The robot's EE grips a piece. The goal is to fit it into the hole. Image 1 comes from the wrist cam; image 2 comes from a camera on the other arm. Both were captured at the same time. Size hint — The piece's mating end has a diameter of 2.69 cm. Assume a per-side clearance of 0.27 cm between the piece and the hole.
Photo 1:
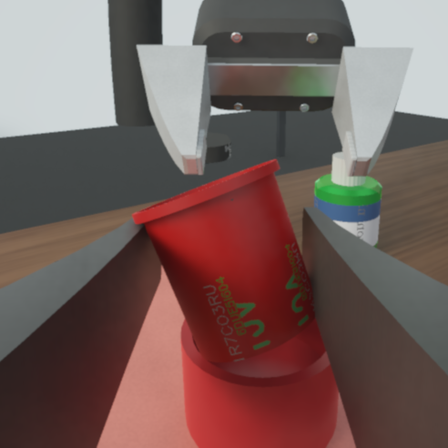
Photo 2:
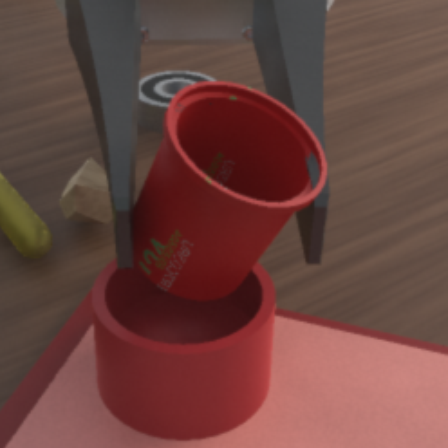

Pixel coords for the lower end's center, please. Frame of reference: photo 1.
[259, 325]
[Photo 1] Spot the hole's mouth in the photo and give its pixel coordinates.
[261, 327]
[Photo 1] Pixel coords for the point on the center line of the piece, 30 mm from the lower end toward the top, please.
[208, 194]
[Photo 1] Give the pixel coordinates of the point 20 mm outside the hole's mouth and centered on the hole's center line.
[261, 249]
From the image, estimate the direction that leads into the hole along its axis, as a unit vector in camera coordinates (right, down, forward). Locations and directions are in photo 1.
[0.01, 0.96, 0.29]
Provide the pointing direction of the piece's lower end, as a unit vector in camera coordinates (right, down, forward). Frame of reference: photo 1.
[0.36, 0.93, 0.04]
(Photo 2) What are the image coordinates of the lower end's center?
[187, 246]
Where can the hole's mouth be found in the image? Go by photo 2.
[183, 291]
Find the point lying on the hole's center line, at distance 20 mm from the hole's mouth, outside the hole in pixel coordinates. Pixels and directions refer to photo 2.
[184, 207]
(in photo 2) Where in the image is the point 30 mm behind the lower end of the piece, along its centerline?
[244, 147]
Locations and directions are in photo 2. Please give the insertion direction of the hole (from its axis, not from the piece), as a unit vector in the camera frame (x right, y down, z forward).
[-0.01, 0.88, 0.48]
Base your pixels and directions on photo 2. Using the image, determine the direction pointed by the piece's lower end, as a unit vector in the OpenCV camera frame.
[-0.36, 0.68, 0.64]
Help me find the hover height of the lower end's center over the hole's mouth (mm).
5.8 mm
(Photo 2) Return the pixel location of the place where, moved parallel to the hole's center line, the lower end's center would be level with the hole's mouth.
[186, 269]
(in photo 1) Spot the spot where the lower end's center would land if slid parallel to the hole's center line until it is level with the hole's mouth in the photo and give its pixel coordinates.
[259, 348]
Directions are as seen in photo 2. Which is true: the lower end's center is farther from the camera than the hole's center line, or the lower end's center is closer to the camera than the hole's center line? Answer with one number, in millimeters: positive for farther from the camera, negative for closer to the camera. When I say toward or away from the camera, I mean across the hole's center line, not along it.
7.5
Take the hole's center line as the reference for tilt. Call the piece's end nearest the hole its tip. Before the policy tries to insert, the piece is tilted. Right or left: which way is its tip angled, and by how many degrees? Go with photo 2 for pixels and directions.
Left, 21 degrees
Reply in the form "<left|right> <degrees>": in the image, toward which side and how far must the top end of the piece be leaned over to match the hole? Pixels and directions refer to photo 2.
left 21
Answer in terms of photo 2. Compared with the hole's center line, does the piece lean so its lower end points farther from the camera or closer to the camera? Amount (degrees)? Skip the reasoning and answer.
farther, 14°
